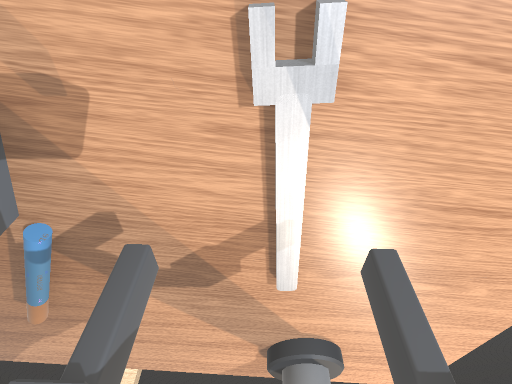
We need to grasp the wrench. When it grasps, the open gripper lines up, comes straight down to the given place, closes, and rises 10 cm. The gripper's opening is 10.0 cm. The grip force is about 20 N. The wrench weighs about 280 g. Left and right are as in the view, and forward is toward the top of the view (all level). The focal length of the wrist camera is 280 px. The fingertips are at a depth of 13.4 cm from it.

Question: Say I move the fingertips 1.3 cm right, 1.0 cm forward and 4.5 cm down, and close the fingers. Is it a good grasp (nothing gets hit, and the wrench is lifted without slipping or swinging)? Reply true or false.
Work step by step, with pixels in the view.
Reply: Open fingertips: (197, 181) and (370, 184)
Their height above the table: 0.6 cm
Way in: clear.
The fingers overlap it by 0.3 cm from their tips.
Width at the pads: 1.6 cm
Once gripped, the pads press on it head-on.
Weight: about 280 g
Center of mass: (289, 185), 0.3 cm horizontally from the middle of where it's gripped
The pads can hold that.
Answer: true
